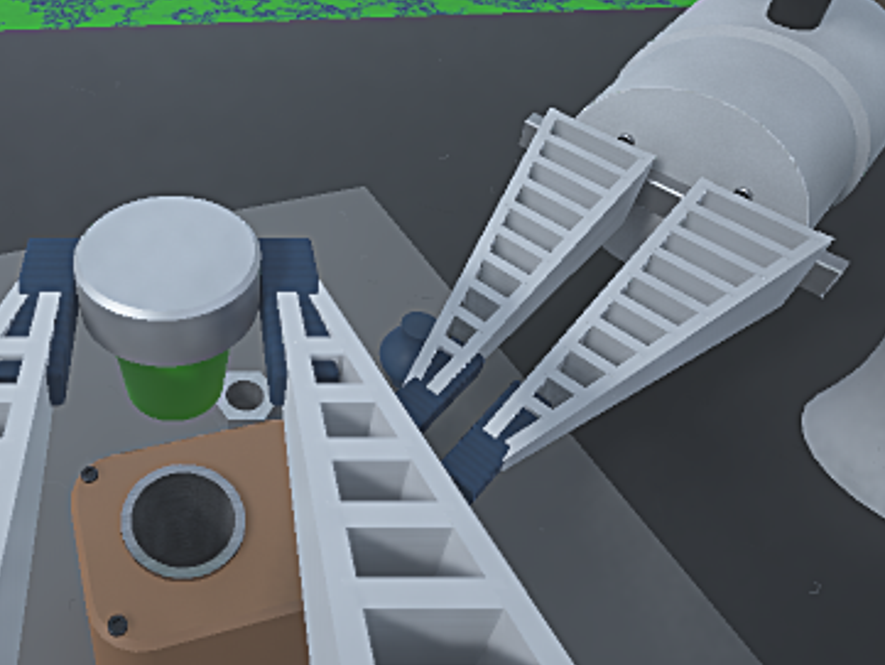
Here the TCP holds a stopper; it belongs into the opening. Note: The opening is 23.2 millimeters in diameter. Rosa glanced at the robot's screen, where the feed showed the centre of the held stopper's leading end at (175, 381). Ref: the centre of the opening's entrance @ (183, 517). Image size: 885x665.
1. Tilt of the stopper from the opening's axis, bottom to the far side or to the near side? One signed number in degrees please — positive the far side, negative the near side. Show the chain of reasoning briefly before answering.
If it were straight, the stopper would be seen about 41° from end-on
It's seen about 40° from end-on
Its top leans 41 - 40 = 1° to the near side, so its bottom points to the far side
Answer: 1
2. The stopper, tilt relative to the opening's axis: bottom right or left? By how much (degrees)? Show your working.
Bottom at (175, 381)
30 mm back along its center line: (167, 265)
If it were straight, that would be at (172, 264)
The difference has a component of 4.4 px left
At about 5.84 px/mm, that's 4.4 / 5.84 = 0.8 mm
Its top leans asin(0.8 / 30) = 2° that way, so its bottom points right
Answer: 2 degrees right
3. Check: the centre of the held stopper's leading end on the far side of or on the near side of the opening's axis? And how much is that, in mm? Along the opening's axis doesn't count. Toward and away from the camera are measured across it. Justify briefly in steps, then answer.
Bottom at (175, 381), opening at (183, 517)
Gap along the axis ≈ 40.5 mm
Pushed straight in, it lands at (178, 501)
Its miss has a component of 16.1 px to the far side
Scale that way ≈ 4.05 px/mm
Offset = 16.1 / 4.05 = 4.0 mm
Answer: 4.0 mm to the far side
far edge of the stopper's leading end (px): (174, 345)
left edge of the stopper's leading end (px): (126, 383)
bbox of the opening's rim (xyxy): [131, 472, 235, 567]
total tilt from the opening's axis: 2 degrees
